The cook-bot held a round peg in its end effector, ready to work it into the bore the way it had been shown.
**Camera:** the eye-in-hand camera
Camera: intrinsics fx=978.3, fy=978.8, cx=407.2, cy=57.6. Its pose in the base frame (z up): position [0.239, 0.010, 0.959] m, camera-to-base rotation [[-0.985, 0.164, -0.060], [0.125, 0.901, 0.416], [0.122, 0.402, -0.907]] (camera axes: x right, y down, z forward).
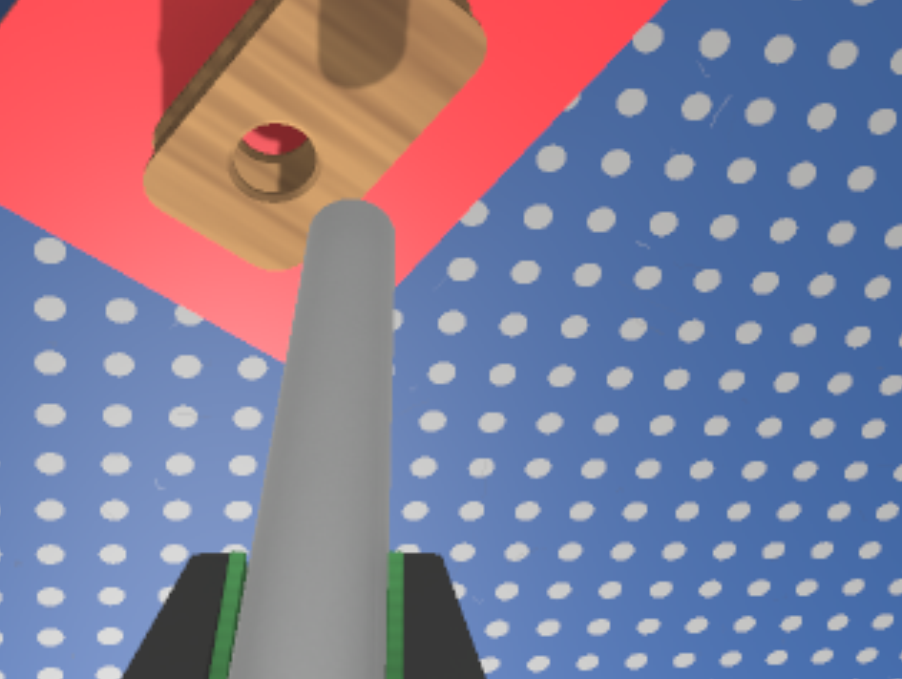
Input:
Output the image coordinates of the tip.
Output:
(351,237)
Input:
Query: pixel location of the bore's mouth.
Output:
(275,162)
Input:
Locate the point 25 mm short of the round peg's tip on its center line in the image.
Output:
(343,322)
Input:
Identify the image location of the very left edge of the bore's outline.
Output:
(233,165)
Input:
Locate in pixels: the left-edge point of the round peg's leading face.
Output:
(308,238)
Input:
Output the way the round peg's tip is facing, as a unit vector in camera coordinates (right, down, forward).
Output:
[0.00, -0.36, 0.93]
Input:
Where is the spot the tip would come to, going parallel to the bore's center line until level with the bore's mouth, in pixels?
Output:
(345,182)
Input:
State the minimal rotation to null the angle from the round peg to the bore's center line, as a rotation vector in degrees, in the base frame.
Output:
[-4, -7, 0]
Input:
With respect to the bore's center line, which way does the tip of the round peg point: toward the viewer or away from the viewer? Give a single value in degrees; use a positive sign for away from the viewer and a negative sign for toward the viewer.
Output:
3
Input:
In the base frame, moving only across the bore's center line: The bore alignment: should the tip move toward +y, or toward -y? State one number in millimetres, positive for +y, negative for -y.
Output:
-7.1
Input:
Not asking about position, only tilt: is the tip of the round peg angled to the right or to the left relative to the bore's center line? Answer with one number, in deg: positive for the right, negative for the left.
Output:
7
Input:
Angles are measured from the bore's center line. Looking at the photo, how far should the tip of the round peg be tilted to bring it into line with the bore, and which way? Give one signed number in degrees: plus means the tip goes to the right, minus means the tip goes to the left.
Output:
-7°
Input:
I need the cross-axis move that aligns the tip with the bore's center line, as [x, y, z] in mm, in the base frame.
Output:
[12.6, -7.1, 0.0]
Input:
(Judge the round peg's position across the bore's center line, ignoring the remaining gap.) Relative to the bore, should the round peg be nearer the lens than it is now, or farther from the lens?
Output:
Nearer
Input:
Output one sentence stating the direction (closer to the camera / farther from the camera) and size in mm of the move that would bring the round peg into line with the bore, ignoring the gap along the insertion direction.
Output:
Move it 5.7 mm closer to the camera.
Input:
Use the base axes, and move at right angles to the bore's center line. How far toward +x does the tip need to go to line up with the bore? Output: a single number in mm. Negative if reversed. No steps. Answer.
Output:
12.6
